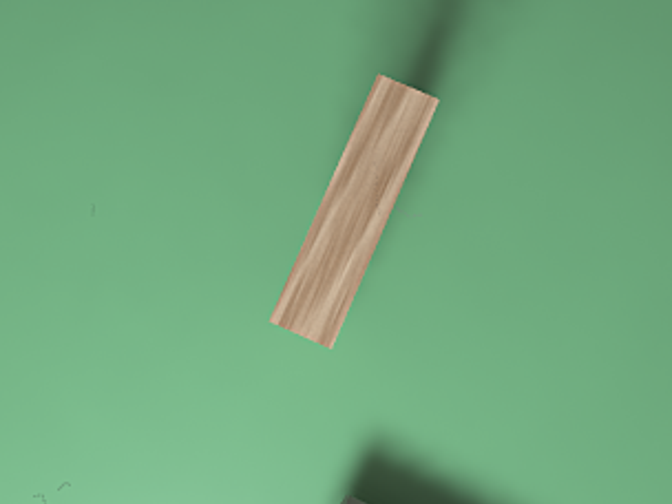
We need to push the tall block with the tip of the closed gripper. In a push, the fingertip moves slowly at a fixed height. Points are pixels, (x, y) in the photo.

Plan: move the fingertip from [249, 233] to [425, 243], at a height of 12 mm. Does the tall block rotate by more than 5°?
Yes.
